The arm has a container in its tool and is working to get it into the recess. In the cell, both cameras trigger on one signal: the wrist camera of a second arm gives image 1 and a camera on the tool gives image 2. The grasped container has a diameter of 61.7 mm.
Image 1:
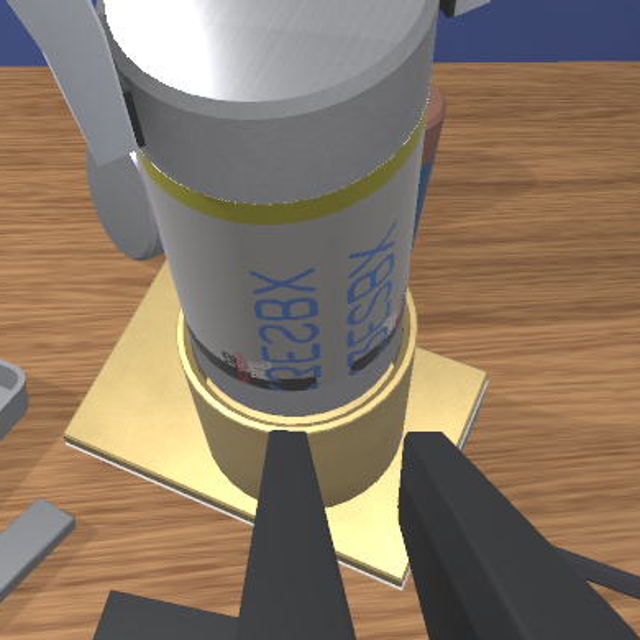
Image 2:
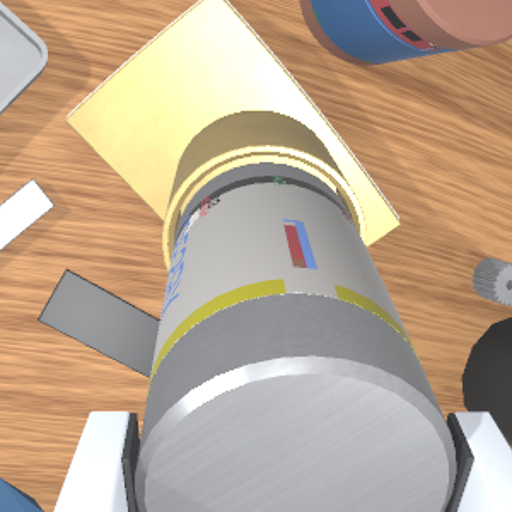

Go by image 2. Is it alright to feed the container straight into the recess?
Yes. It's lined up and straight, so slide it straight in.
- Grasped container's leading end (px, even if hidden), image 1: [295, 324]
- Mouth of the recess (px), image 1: [295, 323]
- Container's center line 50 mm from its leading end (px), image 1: [286, 222]
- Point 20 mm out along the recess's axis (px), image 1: [292, 287]
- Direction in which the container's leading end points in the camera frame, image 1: [0.11, 0.43, 0.89]
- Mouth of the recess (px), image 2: [265, 245]
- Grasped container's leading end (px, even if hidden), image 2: [265, 246]
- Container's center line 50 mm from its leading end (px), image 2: [275, 315]
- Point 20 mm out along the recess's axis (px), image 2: [268, 268]
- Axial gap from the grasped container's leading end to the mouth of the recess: 0.2 mm
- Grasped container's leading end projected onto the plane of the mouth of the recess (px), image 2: [265, 246]
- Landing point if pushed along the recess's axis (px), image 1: [295, 324]
